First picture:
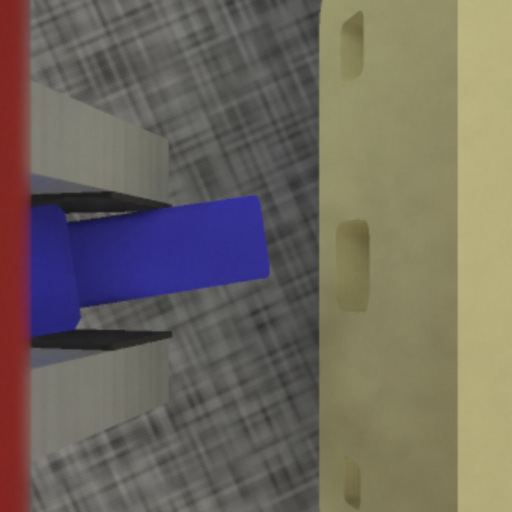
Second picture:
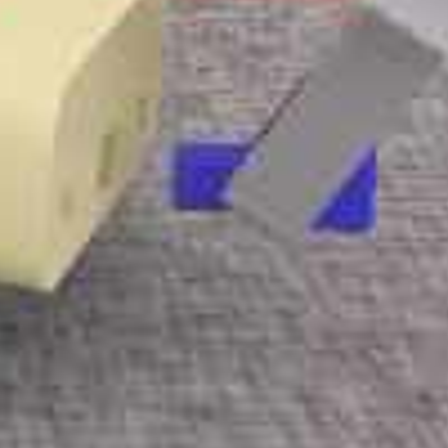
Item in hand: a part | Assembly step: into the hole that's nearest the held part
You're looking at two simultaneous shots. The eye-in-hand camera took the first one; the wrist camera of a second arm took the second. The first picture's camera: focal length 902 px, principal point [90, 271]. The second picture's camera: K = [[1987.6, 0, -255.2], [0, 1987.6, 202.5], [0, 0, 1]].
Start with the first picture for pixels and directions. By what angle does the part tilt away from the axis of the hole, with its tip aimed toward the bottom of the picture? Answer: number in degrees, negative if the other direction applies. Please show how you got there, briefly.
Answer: Tip at [250, 237]
20 mm back along its center line: [80, 263]
If it were straight, that would be at [76, 237]
The difference has a component of 26.5 px toward the bottom of the picture
At about 8.94 px/mm, that's 26.5 / 8.94 = 3.0 mm
Its back end leans asin(3.0 / 20) = 9° that way, so its tip points toward the top of the picture
Answer: -9
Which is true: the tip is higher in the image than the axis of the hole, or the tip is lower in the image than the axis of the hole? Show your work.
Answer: Tip at [250, 237], hole at [351, 265]
Gap along the axis ≈ 12.1 mm
Pushed straight in, it lands at [352, 238]
Its miss has a component of 27.7 px toward the top of the picture
Scale that way ≈ 8.62 px/mm
Offset = 27.7 / 8.62 = 3.2 mm
Answer: Higher
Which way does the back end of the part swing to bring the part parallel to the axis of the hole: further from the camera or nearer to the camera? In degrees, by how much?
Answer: Further, 6°
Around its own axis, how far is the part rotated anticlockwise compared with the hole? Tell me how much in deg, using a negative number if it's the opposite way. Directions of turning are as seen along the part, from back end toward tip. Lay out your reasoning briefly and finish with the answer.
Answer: Across its tip, its midline runs from [244, 197] to [256, 278]
Matched to the hole, that would run from [244, 197] to [256, 278]
So it's rolled about 0°
Answer: 0
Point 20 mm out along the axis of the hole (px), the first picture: [181, 265]
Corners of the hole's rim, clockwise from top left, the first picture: [335, 222], [369, 217], [369, 313], [335, 309]
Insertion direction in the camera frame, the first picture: [1.00, 0.00, 0.08]
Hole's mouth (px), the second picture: [107, 158]
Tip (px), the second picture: [173, 175]
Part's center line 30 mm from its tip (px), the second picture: [361, 180]
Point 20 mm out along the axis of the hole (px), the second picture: [224, 179]
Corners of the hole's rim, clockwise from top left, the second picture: [118, 119], [112, 176], [96, 198], [102, 140]
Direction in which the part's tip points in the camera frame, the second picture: [-0.96, -0.03, 0.27]
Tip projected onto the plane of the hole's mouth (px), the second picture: [102, 163]
